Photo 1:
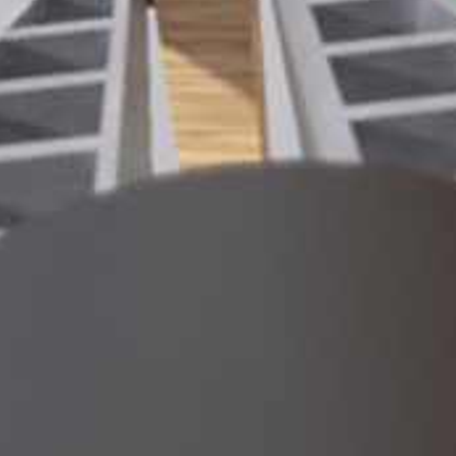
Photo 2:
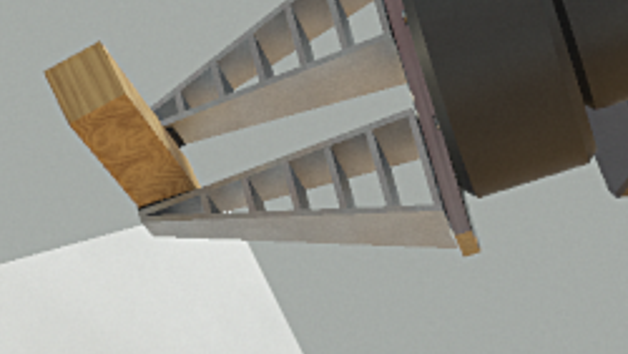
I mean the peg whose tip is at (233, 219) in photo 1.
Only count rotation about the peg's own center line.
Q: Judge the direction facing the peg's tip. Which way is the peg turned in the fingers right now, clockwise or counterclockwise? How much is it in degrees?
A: Counterclockwise, 10.9°
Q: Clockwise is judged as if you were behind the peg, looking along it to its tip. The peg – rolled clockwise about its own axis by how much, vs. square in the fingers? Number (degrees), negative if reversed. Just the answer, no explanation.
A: 10.9
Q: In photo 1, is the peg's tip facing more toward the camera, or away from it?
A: Away
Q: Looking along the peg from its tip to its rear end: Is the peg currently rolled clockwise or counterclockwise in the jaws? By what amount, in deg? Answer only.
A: Counterclockwise, 10.9°
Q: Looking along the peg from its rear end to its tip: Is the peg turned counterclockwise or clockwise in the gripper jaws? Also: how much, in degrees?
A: Clockwise, 10.9°
